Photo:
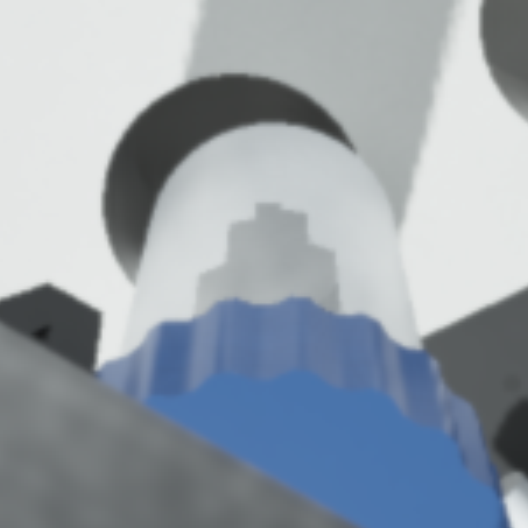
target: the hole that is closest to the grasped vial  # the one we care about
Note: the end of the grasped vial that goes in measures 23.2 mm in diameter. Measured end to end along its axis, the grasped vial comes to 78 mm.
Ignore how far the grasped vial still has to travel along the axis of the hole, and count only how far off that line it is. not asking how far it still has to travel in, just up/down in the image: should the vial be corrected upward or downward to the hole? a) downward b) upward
b

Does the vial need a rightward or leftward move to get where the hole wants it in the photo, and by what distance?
Leftward, 4 mm

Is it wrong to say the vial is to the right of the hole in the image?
No

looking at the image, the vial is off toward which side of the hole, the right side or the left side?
the right side
